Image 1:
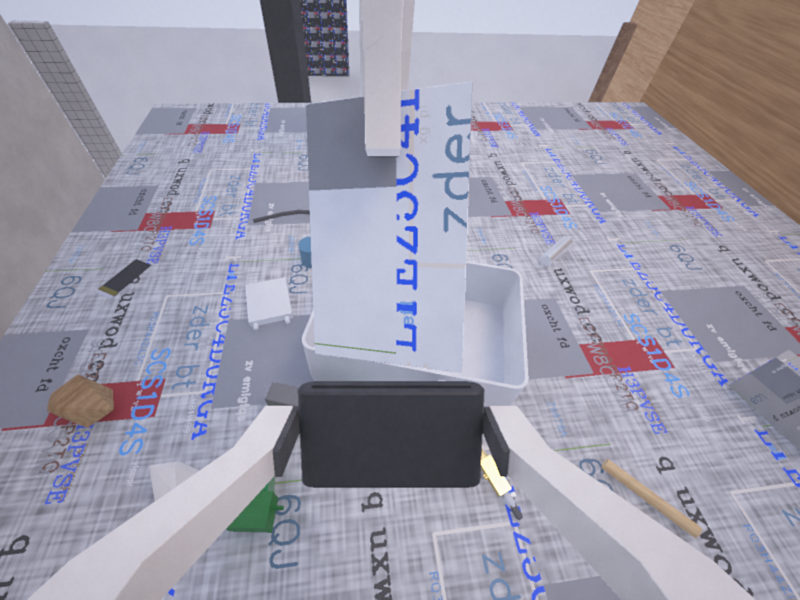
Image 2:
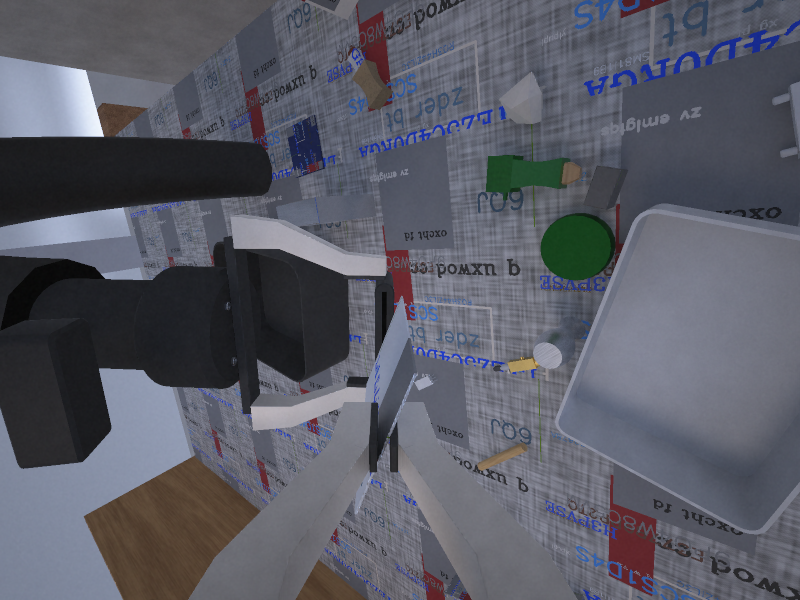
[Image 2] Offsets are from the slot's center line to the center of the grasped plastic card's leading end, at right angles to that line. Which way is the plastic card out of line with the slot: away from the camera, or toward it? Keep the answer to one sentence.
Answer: It is out of line toward the camera.

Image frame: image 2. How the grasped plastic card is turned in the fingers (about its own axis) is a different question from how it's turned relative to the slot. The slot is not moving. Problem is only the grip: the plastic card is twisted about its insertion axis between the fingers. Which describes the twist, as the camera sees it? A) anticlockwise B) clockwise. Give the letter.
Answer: B

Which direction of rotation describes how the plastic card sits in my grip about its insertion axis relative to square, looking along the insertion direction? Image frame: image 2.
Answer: Clockwise

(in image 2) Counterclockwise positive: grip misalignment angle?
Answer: -20.0°

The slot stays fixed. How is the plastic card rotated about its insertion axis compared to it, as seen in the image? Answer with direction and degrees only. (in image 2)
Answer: clockwise 20.0 degrees

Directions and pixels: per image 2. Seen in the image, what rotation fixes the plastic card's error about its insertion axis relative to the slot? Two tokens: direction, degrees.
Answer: anticlockwise 20.0

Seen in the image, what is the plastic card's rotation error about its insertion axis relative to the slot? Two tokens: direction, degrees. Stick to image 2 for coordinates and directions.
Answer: clockwise 20.0
